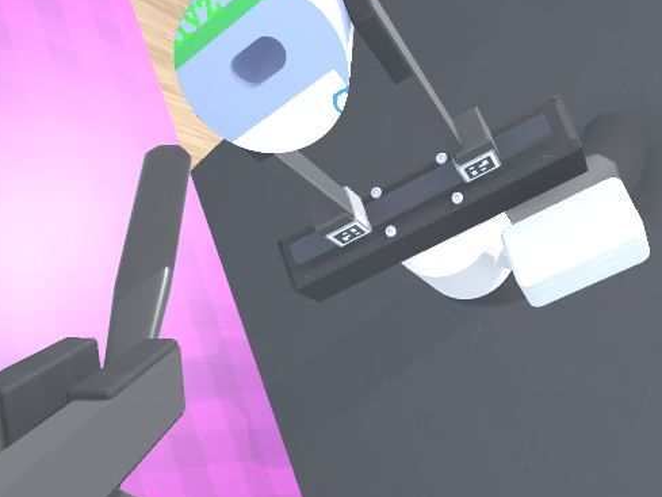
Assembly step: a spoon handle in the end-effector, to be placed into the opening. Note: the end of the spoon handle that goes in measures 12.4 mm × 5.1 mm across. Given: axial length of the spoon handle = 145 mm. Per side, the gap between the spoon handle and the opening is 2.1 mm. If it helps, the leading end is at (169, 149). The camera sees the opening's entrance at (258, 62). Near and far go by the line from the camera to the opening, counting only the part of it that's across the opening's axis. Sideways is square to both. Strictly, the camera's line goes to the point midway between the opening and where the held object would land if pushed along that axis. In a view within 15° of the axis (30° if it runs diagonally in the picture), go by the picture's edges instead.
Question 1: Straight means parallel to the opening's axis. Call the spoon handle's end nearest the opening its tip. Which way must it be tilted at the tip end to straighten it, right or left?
right
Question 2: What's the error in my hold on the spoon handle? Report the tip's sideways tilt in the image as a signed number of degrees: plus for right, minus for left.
-6°
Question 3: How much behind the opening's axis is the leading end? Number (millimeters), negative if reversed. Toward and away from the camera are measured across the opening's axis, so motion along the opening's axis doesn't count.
26.7
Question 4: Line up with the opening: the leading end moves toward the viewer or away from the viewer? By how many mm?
toward, 26.7 mm
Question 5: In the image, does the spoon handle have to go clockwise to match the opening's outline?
No.
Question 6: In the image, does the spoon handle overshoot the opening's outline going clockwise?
Yes.
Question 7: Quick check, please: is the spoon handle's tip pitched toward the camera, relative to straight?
Yes
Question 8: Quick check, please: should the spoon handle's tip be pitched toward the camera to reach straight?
No
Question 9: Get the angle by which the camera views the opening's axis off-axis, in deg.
25°
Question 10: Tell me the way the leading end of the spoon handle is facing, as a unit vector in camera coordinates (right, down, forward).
[-0.08, -0.80, 0.60]
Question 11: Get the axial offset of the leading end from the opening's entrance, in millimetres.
14.0 mm
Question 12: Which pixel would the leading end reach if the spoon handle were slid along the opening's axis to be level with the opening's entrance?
(180, 124)
